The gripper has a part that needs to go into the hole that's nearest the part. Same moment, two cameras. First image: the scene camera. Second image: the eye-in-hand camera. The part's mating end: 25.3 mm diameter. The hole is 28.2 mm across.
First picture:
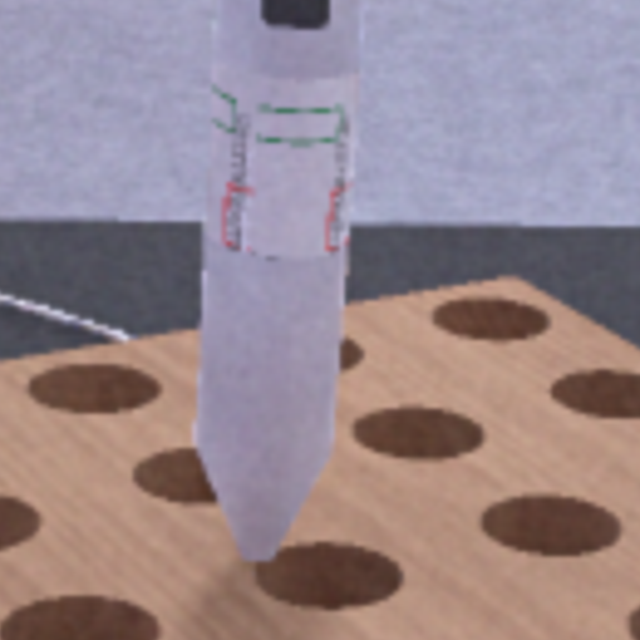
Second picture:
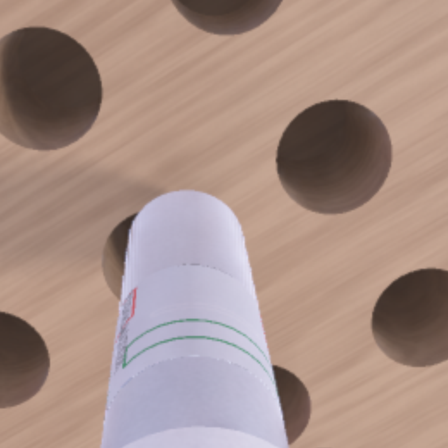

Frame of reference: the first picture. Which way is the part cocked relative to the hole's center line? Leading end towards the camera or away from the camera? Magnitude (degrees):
0°
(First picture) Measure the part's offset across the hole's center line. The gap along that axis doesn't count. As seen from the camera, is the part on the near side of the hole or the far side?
far
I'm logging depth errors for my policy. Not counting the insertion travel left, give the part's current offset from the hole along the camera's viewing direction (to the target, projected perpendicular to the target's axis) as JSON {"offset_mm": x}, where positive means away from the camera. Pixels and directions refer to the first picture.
{"offset_mm": 7.1}
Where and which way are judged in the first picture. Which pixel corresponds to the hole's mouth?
(328, 575)
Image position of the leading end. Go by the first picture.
(257, 554)
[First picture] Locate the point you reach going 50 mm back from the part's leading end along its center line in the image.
(272, 305)
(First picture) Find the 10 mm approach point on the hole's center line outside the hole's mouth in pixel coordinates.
(329, 526)
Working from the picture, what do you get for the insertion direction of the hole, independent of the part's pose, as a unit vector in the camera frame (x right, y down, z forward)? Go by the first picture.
[-0.07, 0.89, 0.44]
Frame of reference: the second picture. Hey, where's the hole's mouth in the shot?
(158, 263)
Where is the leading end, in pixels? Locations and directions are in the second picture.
(184, 211)
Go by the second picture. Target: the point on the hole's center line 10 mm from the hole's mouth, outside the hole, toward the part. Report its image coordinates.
(158, 277)
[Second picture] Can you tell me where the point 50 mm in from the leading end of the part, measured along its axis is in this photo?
(188, 298)
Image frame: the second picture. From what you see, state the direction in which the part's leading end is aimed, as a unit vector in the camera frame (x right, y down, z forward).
[-0.04, -0.40, 0.92]
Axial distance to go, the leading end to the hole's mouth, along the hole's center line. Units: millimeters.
0.4 mm
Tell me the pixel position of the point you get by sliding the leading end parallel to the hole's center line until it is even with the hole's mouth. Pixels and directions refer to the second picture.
(184, 210)
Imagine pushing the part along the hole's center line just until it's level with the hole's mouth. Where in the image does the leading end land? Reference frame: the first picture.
(257, 556)
